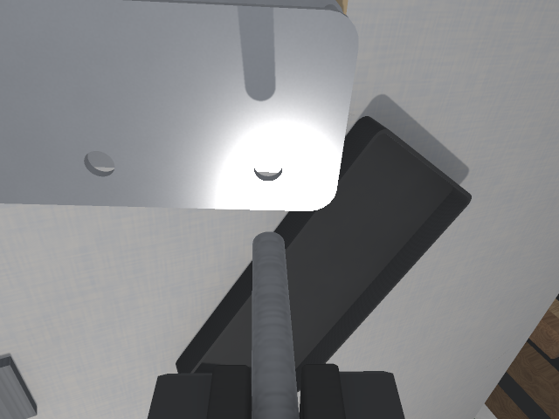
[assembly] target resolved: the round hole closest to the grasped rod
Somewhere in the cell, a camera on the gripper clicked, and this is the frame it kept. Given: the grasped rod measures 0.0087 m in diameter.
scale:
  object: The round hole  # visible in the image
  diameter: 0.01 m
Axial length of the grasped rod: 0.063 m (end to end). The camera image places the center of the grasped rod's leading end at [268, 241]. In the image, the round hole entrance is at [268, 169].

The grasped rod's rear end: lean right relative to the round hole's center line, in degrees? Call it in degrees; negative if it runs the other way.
1
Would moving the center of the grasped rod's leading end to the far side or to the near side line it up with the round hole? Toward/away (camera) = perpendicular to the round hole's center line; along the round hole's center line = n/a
Near side
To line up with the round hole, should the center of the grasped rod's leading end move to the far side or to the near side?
Near side
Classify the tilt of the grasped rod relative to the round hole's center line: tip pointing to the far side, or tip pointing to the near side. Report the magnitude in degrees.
1° to the near side
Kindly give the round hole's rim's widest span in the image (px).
29
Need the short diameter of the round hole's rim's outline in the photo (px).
25
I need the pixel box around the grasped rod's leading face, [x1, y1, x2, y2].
[256, 232, 280, 250]
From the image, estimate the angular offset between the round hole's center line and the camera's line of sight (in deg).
31
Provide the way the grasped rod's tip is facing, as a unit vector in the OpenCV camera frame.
[-0.05, -0.60, 0.80]
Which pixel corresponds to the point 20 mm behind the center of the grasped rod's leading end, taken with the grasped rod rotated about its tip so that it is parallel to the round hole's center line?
[268, 296]
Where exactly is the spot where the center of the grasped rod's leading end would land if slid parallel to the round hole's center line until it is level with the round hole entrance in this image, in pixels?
[268, 171]
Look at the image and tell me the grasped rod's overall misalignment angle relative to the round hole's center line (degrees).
2
